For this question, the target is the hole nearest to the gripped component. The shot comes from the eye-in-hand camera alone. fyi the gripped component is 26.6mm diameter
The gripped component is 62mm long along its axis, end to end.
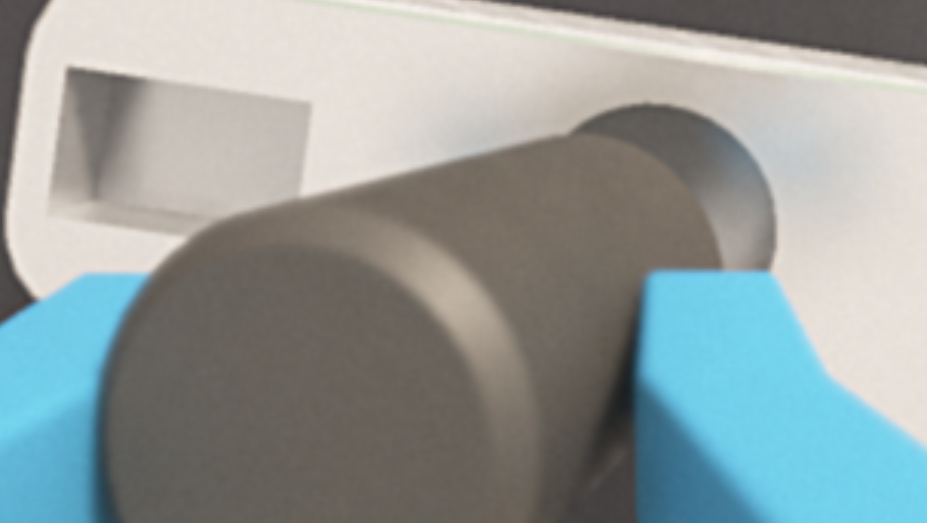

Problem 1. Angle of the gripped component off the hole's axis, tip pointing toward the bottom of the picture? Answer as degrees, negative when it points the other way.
+1
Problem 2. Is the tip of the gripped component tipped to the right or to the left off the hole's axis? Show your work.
Tip at (583, 279)
50 mm back along its center line: (374, 402)
If it were straight, that would be at (513, 418)
The difference has a component of 141.4 px to the left
At about 16.3 px/mm, that's 141.4 / 16.3 = 8.7 mm
Its tail end leans asin(8.7 / 50) = 10° that way, so its tip points to the right
Answer: right
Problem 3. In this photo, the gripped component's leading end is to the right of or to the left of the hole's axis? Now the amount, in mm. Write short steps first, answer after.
Tip at (583, 279), hole at (649, 230)
Gap along the axis ≈ 46.7 mm
Pushed straight in, it lands at (616, 212)
Its miss has a component of 33.1 px to the left
Scale that way ≈ 8.53 px/mm
Offset = 33.1 / 8.53 = 3.9 mm
Answer: 3.9 mm left
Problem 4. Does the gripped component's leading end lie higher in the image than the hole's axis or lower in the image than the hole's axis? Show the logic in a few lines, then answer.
Tip at (583, 279), hole at (649, 230)
Gap along the axis ≈ 46.7 mm
Pushed straight in, it lands at (616, 212)
Its miss has a component of 18.1 px toward the top of the picture
Scale that way ≈ 8.5 px/mm
Offset = 18.1 / 8.5 = 2.1 mm
Answer: higher
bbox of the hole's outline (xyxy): [522, 103, 777, 357]
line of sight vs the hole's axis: 8°
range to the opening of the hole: 20.2 cm
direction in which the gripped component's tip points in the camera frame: [0.20, -0.02, 0.98]
